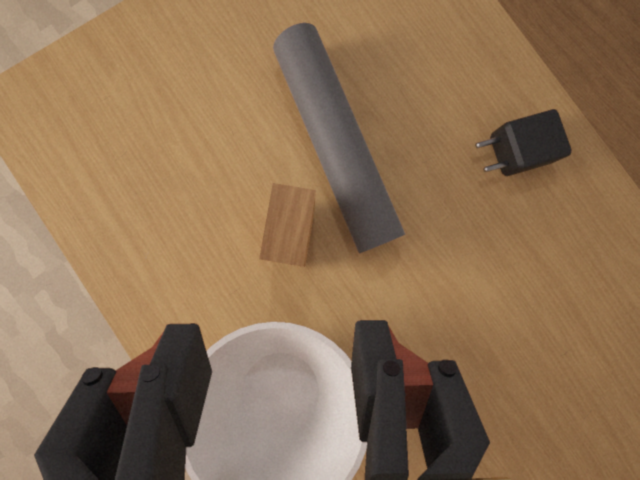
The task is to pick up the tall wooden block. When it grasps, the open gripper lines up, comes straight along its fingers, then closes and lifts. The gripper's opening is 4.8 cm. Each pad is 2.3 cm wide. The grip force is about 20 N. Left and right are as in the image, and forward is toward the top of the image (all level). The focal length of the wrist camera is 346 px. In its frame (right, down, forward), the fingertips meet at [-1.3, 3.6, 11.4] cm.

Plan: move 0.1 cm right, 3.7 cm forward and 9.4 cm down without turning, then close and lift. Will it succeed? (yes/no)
yes

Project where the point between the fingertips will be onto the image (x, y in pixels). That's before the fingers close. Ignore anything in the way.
[294, 251]

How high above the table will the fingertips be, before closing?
4.9 cm

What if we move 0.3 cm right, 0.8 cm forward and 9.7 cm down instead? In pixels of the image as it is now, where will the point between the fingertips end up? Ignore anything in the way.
[299, 297]

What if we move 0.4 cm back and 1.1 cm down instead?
[282, 351]
